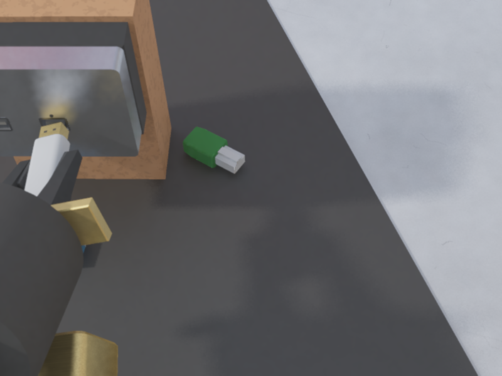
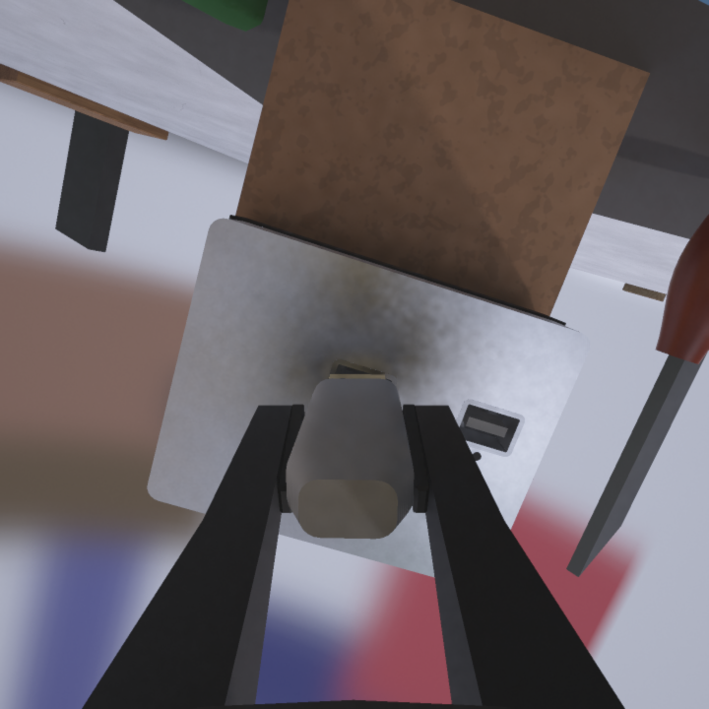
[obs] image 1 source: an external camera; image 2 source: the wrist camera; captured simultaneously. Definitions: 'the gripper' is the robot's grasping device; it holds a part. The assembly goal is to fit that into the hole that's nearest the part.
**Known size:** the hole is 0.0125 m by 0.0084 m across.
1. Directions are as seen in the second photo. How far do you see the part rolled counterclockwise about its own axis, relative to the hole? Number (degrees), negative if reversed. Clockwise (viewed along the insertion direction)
18
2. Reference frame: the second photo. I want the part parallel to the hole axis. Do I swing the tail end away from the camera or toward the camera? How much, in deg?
0 deg
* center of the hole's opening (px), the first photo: [54, 124]
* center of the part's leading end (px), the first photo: [55, 128]
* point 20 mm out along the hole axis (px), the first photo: [47, 154]
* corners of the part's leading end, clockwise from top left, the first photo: [41, 126], [61, 121], [69, 130], [49, 135]
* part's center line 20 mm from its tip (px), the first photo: [49, 159]
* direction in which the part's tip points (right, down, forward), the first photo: [0.00, -0.81, 0.59]
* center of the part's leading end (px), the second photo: [357, 391]
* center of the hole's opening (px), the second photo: [359, 389]
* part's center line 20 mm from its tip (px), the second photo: [354, 424]
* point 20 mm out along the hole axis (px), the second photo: [360, 422]
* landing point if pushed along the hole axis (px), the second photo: [357, 387]
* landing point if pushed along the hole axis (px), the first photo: [56, 124]
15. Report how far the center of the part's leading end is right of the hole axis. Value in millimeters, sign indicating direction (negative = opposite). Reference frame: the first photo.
1
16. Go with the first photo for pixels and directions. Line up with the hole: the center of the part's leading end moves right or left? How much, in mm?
1 mm left
